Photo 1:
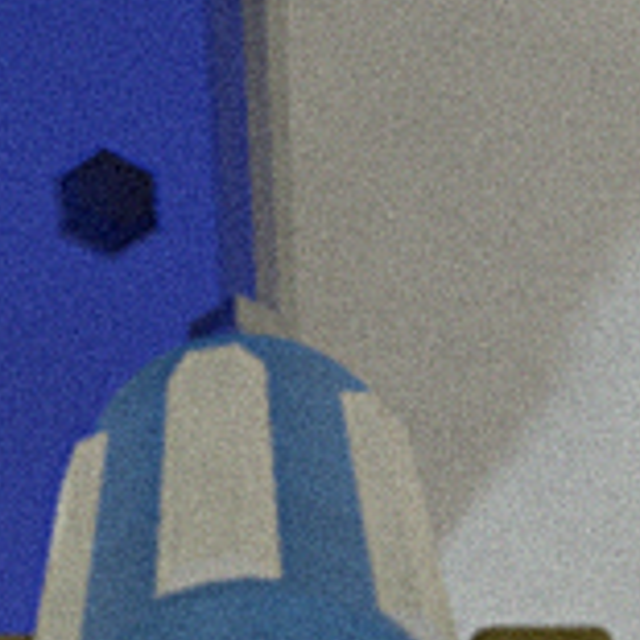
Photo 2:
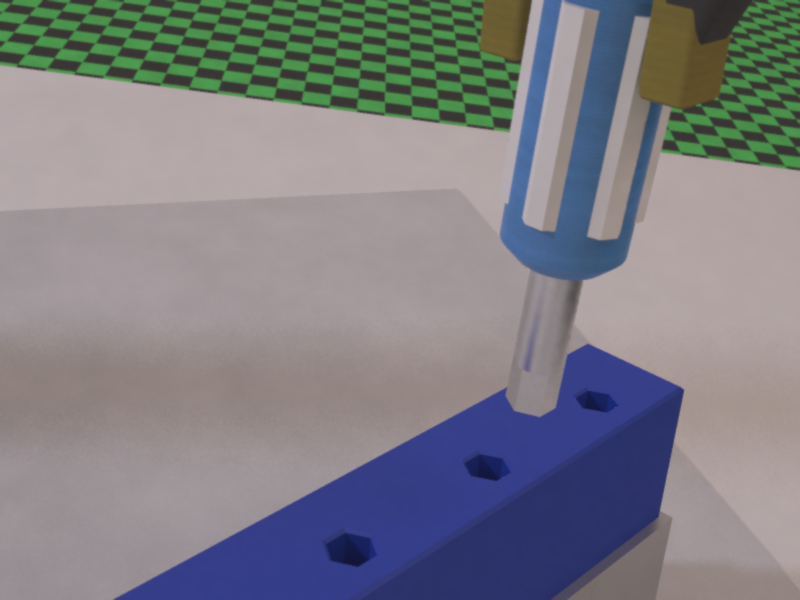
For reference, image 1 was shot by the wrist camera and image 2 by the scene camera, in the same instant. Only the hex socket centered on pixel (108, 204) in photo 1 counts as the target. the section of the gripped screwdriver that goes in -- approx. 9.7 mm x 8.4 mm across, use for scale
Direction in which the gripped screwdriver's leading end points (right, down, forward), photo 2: [-0.11, 0.86, 0.50]
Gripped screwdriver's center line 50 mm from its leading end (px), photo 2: (579, 163)
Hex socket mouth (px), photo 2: (487, 465)
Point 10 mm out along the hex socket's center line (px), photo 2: (492, 425)
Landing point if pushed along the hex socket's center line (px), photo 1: (255, 272)
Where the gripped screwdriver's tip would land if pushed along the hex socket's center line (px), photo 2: (516, 508)
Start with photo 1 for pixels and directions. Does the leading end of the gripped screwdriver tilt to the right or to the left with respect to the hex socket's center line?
Left
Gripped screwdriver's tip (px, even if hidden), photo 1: (239, 348)
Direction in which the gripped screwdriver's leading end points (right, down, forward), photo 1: [-0.05, -0.44, 0.89]
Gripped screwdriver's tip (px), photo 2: (529, 404)
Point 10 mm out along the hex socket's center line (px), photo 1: (95, 230)
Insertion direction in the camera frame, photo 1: [0.02, -0.45, 0.89]
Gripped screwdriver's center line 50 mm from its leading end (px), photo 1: (248, 571)
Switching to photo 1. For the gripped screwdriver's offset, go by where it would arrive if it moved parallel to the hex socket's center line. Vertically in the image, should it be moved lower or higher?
Higher
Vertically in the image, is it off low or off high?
Low
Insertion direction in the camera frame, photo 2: [-0.05, 0.89, 0.46]
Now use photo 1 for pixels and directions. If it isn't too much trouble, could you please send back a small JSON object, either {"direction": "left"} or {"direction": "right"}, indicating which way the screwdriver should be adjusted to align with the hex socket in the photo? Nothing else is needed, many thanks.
{"direction": "left"}
